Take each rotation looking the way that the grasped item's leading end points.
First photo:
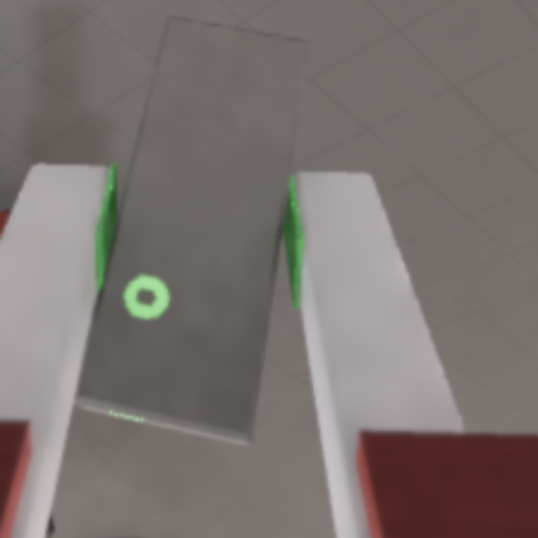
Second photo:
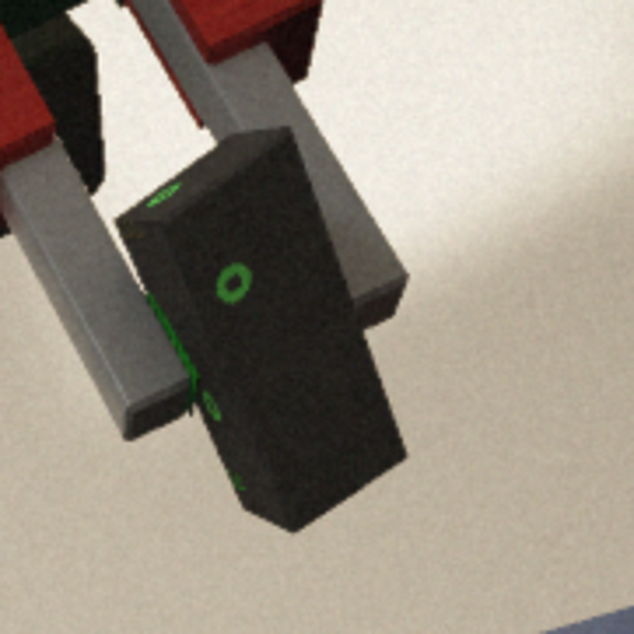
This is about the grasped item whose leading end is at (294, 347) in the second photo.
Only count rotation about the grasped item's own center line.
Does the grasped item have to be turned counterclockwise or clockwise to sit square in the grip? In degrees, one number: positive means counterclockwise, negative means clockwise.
10
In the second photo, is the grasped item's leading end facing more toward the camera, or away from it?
Toward
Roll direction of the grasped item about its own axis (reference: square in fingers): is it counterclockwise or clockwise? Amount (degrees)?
Clockwise, 10°
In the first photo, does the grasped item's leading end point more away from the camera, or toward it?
Away
